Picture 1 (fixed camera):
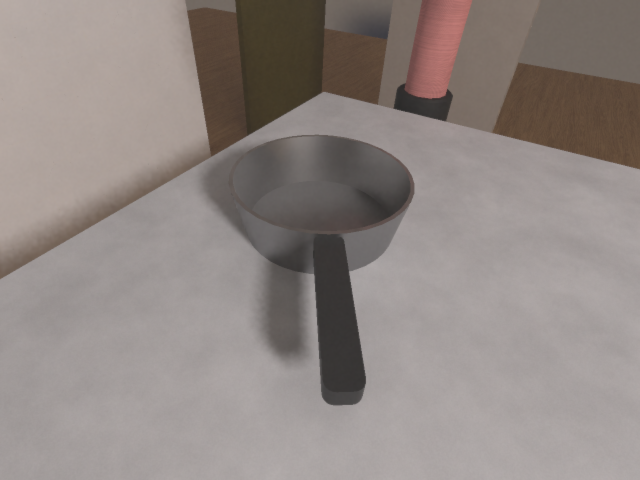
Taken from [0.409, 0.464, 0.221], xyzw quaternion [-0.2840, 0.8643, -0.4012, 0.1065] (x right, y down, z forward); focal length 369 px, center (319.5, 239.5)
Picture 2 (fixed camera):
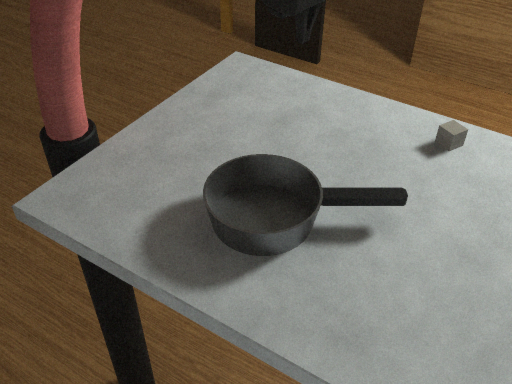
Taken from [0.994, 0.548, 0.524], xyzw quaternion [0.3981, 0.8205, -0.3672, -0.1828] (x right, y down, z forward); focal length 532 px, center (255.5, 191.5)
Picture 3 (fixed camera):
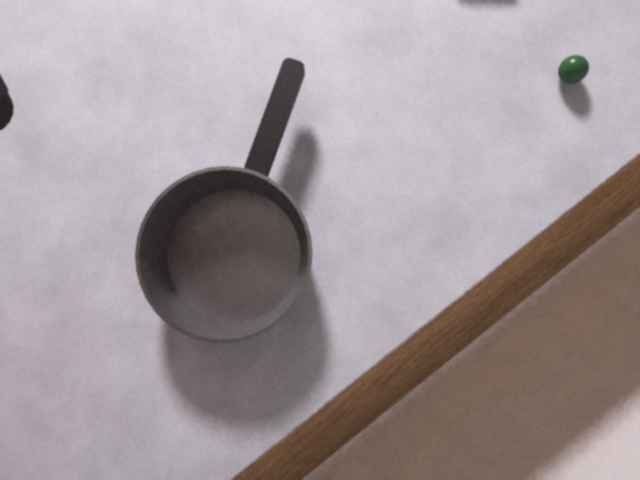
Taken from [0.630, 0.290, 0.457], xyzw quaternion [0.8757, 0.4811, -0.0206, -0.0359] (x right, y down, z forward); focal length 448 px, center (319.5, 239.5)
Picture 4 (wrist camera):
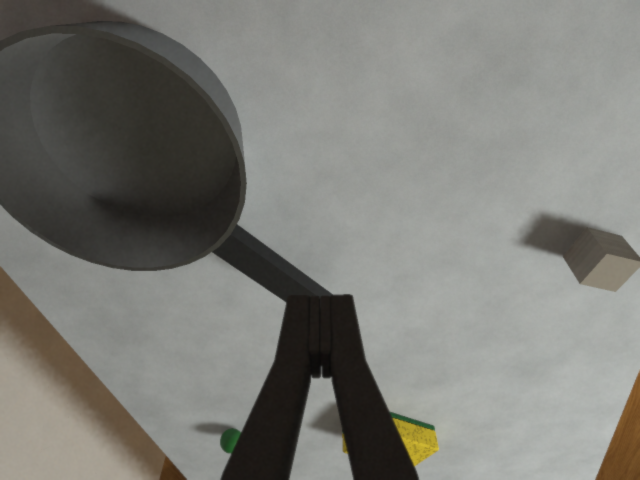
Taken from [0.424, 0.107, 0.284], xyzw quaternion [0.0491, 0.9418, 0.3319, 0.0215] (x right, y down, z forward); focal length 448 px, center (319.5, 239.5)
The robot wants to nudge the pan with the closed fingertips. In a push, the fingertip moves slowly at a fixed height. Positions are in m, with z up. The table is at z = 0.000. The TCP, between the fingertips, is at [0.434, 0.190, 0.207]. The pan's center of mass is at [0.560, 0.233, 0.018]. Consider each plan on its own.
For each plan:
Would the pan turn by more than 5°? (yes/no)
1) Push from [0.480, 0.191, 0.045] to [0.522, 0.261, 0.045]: yes
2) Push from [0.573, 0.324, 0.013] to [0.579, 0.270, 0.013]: yes
